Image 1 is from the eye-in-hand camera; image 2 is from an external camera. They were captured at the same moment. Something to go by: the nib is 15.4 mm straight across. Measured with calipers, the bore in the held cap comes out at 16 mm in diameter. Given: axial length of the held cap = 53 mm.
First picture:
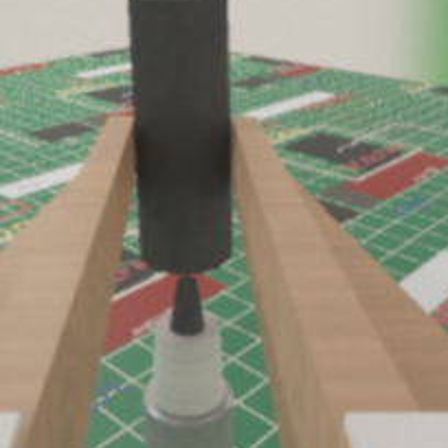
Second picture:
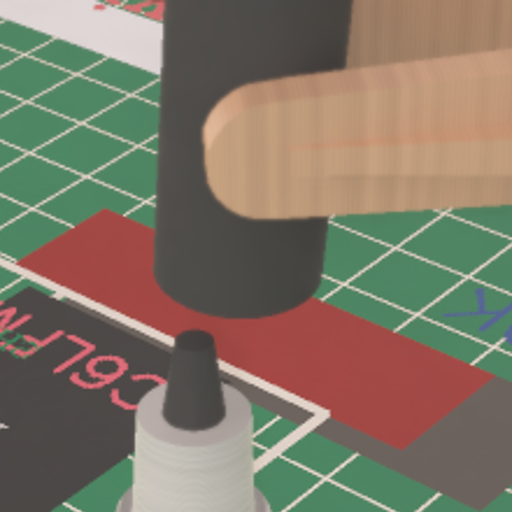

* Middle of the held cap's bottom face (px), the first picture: (186, 251)
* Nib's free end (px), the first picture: (187, 281)
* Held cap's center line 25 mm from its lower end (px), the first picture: (182, 134)
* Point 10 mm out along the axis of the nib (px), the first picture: (186, 237)
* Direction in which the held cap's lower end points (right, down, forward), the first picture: [0.03, 0.98, 0.20]
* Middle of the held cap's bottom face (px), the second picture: (237, 272)
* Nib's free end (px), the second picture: (194, 340)
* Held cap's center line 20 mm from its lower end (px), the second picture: (249, 114)
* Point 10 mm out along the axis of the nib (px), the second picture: (195, 267)
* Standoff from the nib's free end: 9 mm
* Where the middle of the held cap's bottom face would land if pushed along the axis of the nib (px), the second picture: (235, 338)
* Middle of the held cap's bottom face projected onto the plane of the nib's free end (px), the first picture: (186, 292)
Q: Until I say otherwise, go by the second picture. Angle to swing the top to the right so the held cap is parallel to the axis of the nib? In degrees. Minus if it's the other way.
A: -2
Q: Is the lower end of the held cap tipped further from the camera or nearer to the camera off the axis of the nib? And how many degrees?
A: Further, 1°
